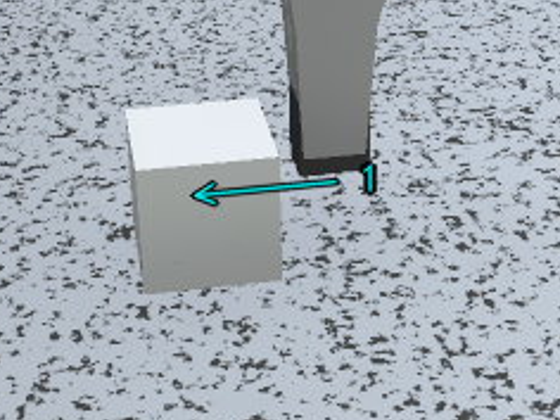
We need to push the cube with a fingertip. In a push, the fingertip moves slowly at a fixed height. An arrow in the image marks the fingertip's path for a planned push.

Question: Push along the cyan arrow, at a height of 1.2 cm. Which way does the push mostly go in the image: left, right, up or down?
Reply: left

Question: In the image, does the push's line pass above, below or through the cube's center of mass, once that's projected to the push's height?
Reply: Above it

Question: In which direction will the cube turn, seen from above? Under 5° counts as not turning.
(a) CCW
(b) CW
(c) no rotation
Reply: a
